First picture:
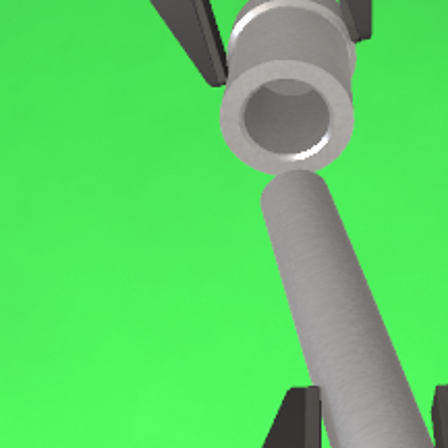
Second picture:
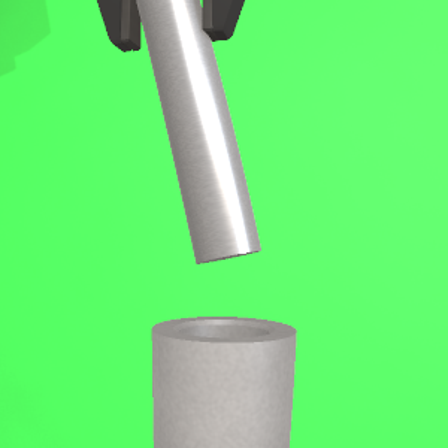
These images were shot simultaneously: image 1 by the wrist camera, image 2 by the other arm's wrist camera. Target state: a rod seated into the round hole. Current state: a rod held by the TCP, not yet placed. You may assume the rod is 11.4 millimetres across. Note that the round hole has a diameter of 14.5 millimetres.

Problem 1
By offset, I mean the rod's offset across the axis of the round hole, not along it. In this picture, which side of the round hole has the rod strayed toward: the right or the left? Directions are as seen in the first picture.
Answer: It has strayed toward the right.
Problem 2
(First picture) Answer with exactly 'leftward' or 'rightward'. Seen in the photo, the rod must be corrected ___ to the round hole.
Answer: leftward
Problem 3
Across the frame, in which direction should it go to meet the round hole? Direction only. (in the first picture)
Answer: left
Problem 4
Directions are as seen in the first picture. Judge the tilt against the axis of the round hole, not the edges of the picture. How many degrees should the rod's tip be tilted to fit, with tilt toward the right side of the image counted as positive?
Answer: 13°
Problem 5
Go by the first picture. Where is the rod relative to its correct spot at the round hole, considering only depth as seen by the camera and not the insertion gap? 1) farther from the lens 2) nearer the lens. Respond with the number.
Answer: 1
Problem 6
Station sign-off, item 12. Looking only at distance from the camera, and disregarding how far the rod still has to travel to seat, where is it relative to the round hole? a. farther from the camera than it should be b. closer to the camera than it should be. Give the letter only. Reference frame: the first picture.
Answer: a
